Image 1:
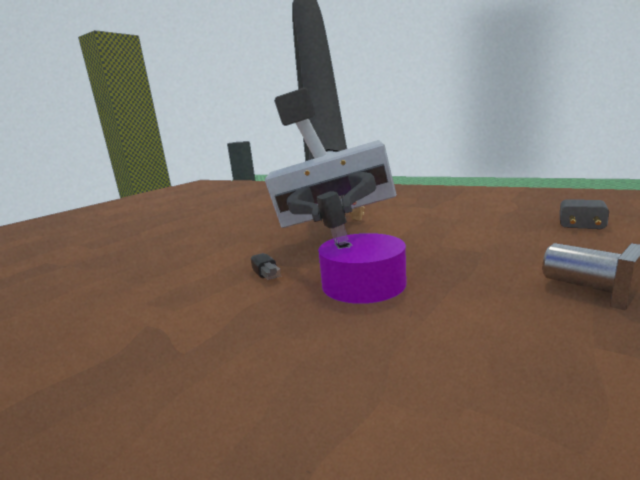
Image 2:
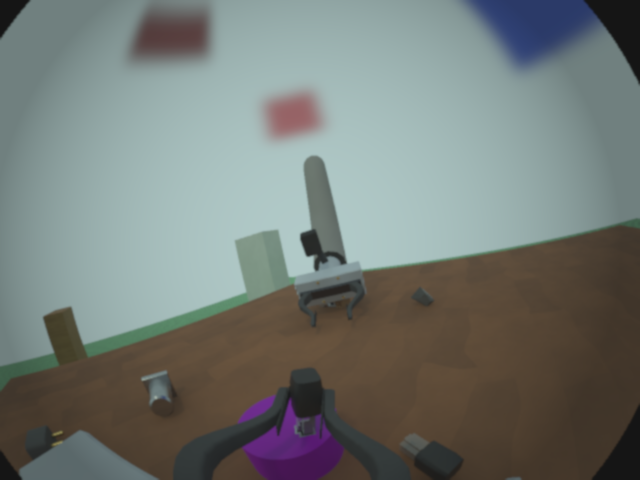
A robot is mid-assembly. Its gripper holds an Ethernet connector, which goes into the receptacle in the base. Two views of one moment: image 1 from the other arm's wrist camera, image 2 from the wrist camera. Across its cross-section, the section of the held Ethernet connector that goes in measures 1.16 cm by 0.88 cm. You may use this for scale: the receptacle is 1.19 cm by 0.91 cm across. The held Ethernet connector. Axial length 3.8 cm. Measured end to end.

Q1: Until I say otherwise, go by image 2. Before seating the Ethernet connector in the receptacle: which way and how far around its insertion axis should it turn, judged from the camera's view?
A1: clockwise 10°

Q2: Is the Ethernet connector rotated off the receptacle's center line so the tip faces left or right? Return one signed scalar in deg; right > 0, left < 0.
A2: -11

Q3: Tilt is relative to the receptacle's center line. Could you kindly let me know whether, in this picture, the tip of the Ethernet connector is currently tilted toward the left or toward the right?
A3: The tip is tilted toward the left.

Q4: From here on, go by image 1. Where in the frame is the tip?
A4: [340, 242]

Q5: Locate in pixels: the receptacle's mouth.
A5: [342, 245]

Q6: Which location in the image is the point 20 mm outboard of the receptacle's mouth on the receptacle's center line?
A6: [340, 219]

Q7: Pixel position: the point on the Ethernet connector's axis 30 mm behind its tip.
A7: [329, 205]

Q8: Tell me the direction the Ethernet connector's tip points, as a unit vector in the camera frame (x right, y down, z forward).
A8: [0.28, 0.90, 0.34]

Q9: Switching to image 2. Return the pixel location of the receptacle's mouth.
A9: [306, 427]

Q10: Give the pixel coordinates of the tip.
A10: [306, 427]

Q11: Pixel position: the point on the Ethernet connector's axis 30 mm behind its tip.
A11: [305, 387]

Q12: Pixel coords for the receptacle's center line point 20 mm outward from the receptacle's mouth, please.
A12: [298, 404]

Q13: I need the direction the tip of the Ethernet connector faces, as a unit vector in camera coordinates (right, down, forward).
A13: [0.02, 1.00, -0.01]

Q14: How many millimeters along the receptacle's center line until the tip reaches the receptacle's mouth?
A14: 2.0 mm

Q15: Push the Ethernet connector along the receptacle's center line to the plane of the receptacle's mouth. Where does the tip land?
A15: [307, 429]

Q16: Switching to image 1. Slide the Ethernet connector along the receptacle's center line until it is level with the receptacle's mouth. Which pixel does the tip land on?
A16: [341, 244]

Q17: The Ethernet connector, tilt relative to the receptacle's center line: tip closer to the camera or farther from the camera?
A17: Farther

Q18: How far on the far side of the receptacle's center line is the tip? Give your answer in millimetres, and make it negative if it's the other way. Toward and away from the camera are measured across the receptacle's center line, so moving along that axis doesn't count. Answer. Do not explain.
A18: 1.3
